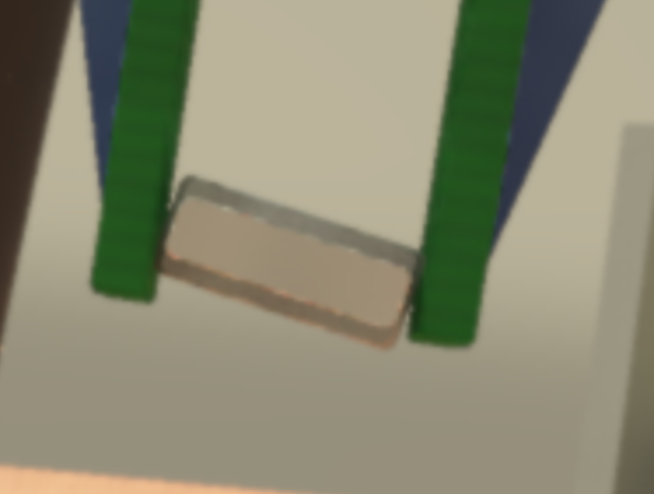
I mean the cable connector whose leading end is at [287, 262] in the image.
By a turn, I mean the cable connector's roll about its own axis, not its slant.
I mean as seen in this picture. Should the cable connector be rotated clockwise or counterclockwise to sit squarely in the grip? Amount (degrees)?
counterclockwise, 10.4°
